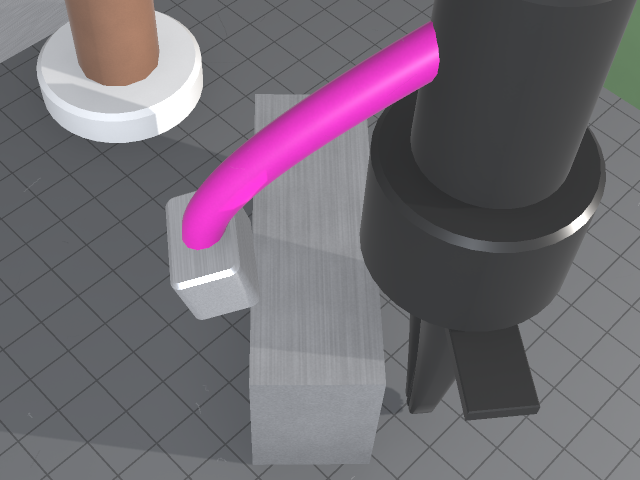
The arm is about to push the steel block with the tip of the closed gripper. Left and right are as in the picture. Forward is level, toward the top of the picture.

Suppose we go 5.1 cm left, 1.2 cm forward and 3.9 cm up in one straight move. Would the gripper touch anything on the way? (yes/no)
yes
